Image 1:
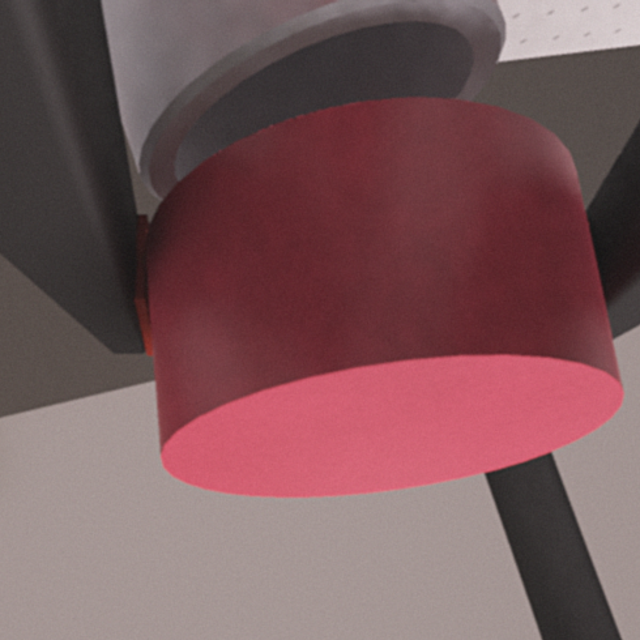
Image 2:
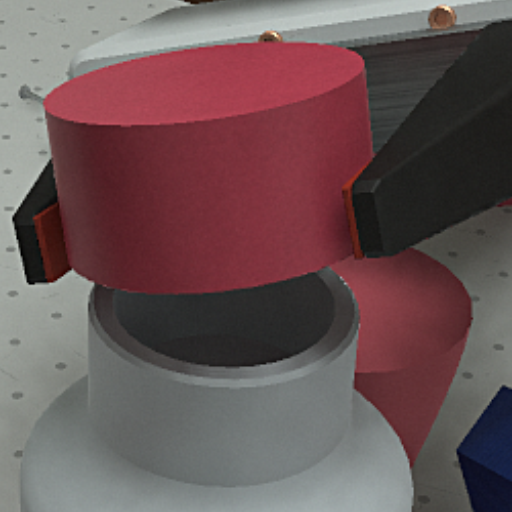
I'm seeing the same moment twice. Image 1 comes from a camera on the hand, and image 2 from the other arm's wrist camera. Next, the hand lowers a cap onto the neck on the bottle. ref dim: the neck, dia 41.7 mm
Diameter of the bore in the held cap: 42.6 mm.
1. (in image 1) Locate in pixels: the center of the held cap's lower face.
(355, 235)
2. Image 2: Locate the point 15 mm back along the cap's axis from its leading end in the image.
(210, 140)
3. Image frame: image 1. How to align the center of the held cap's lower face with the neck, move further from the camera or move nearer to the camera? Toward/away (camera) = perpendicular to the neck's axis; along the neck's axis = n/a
Nearer
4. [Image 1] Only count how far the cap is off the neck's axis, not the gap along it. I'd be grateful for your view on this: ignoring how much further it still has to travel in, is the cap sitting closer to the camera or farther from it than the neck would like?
farther
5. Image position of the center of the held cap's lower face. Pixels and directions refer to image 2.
(222, 236)
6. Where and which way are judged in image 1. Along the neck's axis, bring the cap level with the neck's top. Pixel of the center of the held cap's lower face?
(319, 133)
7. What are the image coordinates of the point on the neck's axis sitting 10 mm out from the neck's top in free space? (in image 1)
(351, 208)
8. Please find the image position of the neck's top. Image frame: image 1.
(322, 125)
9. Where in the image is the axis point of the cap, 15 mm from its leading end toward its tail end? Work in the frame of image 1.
(372, 361)
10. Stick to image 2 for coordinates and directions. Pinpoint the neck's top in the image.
(223, 301)
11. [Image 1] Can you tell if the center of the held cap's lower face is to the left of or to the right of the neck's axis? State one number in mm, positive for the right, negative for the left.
-0.6
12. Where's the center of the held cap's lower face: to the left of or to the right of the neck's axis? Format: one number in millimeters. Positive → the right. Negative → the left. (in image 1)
-0.6
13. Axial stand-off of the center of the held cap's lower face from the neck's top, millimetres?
12.5 mm
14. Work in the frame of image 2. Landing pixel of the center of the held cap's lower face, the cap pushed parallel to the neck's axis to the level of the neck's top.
(219, 306)
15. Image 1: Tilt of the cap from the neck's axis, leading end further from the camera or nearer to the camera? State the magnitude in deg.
12° further
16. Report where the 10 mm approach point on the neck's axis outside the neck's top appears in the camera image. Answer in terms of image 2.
(226, 246)
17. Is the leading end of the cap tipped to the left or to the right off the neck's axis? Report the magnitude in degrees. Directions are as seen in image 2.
9° right
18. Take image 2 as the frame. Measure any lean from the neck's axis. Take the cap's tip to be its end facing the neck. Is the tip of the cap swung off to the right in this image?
Yes.
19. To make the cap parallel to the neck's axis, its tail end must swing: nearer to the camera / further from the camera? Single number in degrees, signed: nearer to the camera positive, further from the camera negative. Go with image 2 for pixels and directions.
13
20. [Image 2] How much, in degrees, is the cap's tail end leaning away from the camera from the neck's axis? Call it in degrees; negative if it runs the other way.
13
